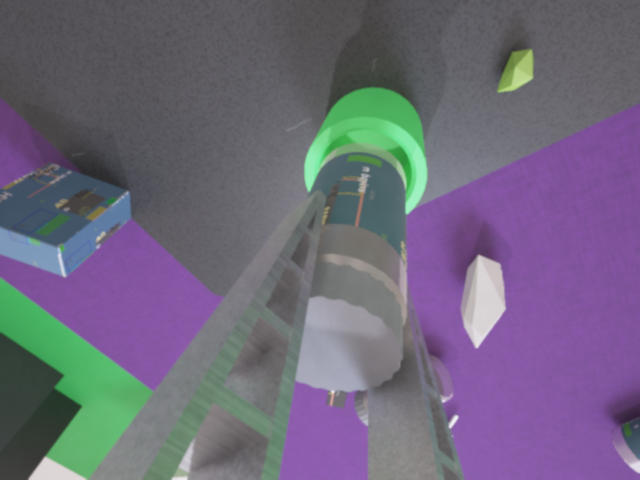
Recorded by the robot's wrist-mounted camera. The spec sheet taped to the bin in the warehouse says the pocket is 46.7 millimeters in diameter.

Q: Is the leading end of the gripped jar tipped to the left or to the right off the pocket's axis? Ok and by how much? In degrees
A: 0°
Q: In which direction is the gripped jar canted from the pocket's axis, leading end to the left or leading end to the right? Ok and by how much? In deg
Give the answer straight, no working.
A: 0°
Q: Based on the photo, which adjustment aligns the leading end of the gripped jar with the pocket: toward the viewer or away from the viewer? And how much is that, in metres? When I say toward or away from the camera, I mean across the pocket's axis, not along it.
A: 0.005 m away
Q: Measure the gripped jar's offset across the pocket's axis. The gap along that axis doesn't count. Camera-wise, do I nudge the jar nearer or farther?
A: farther
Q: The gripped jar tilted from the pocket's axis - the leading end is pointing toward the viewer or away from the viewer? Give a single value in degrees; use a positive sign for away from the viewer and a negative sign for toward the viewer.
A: 0
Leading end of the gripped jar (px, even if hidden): (360, 183)
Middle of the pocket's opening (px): (363, 177)
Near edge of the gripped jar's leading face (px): (368, 146)
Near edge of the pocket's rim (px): (372, 132)
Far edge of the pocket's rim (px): (355, 216)
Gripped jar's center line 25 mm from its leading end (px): (354, 212)
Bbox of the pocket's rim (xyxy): [317, 132, 412, 217]
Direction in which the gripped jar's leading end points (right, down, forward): [0.19, -0.59, 0.78]
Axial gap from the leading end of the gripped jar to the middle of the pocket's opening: 0.016 m
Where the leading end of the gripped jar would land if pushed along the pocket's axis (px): (364, 168)
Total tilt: 0°
